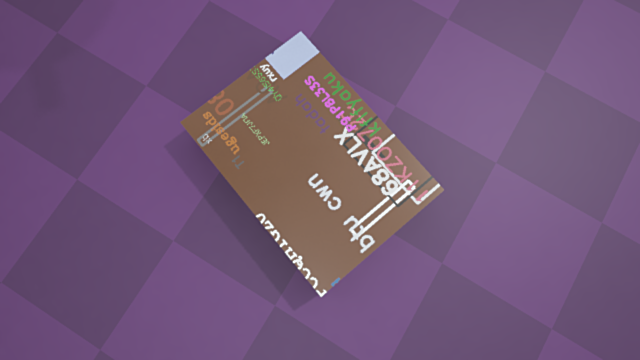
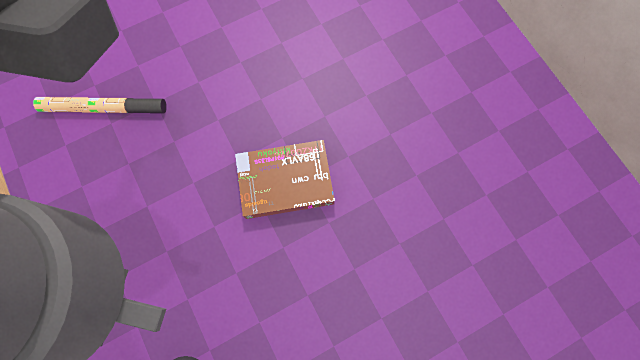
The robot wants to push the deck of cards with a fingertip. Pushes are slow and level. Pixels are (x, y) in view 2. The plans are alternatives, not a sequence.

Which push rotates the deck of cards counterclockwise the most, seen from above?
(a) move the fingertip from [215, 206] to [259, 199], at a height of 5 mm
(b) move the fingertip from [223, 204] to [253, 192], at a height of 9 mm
(a)

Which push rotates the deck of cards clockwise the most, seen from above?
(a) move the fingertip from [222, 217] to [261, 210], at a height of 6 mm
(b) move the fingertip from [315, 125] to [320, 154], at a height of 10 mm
(b)
